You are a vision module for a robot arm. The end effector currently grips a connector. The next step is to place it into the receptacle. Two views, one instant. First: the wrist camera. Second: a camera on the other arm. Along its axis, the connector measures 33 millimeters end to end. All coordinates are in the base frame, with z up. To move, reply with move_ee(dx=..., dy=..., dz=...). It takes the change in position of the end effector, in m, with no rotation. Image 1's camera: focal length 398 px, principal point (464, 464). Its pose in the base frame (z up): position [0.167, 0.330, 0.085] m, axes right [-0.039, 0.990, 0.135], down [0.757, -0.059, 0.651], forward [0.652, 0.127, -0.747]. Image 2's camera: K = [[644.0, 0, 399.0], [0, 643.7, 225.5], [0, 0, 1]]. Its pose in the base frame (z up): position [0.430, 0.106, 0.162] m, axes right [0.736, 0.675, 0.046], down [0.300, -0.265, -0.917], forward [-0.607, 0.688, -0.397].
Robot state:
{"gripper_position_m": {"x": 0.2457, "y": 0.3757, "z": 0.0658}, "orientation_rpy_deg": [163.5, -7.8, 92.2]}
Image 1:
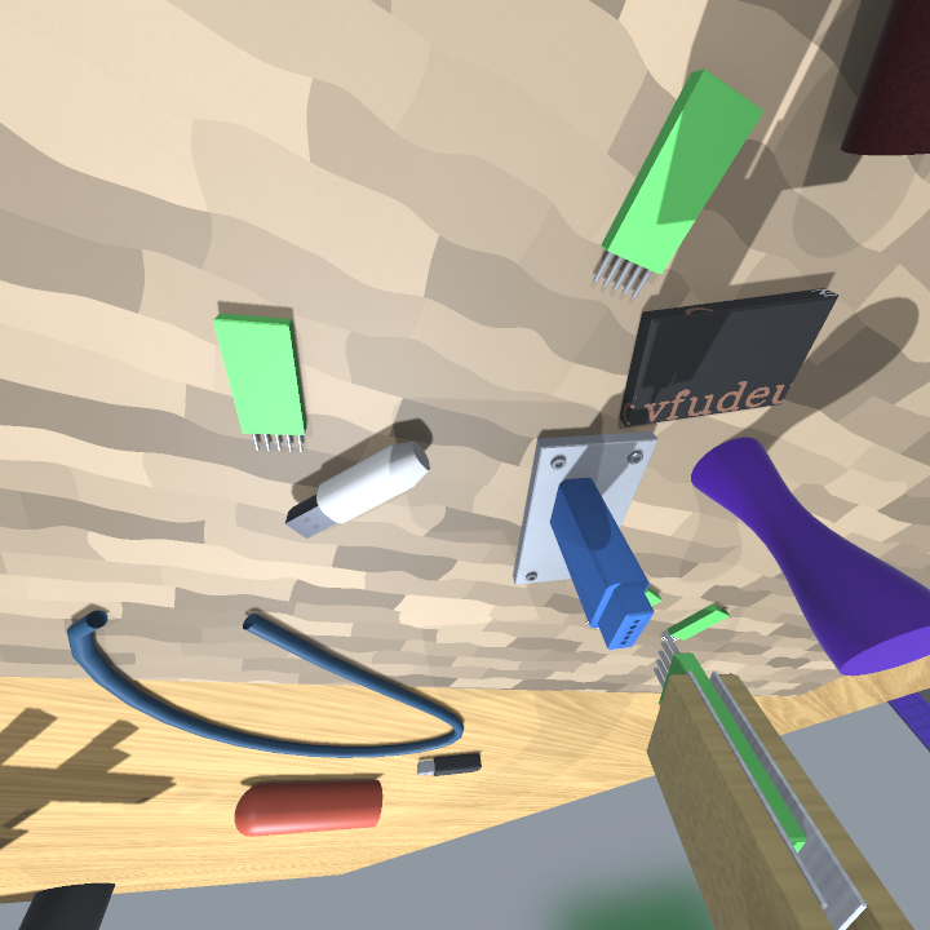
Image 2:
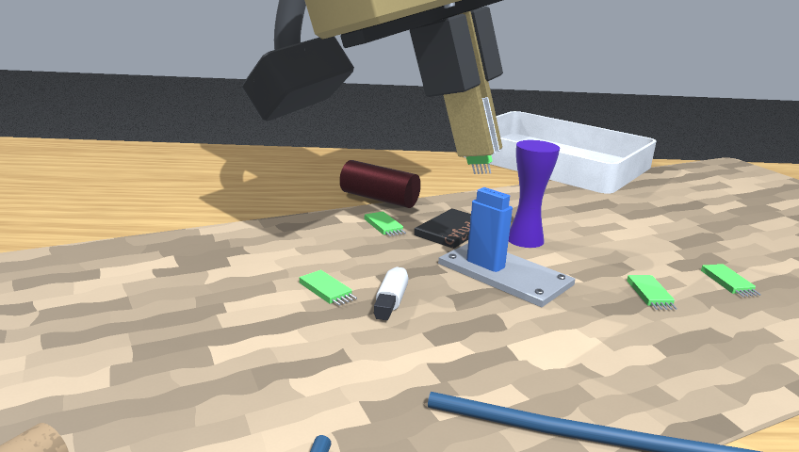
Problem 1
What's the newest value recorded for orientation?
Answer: [163.5, -7.8, 92.2]
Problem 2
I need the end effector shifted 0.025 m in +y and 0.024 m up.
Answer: move_ee(dx=0.0000, dy=0.0250, dz=0.0240)
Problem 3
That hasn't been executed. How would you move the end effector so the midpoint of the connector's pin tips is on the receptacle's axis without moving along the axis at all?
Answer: move_ee(dx=0.0081, dy=0.0000, dz=0.0000)
